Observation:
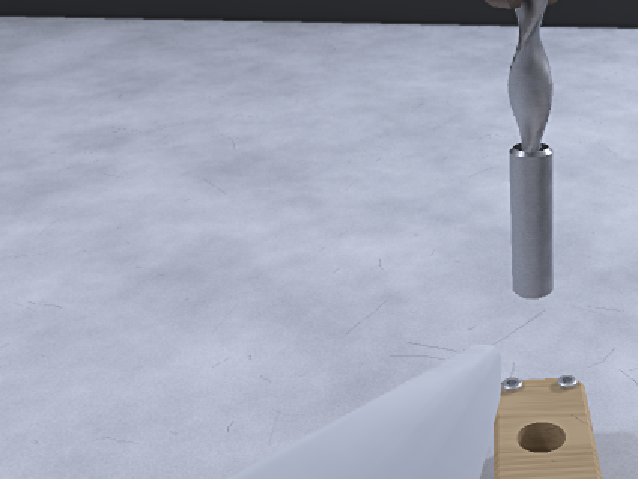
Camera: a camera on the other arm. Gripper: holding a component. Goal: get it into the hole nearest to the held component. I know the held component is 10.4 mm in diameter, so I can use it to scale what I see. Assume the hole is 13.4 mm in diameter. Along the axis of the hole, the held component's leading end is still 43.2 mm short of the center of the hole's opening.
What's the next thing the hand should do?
Shift the component 0.002 m to the right and 0.001 m nearer to the camera. Then guide it straight in.

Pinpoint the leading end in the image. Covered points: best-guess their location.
[532, 291]

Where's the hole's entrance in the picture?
[541, 437]

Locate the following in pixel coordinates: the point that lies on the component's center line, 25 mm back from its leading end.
[531, 198]

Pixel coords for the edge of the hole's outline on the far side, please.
[541, 422]

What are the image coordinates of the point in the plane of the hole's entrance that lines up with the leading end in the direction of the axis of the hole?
[534, 434]
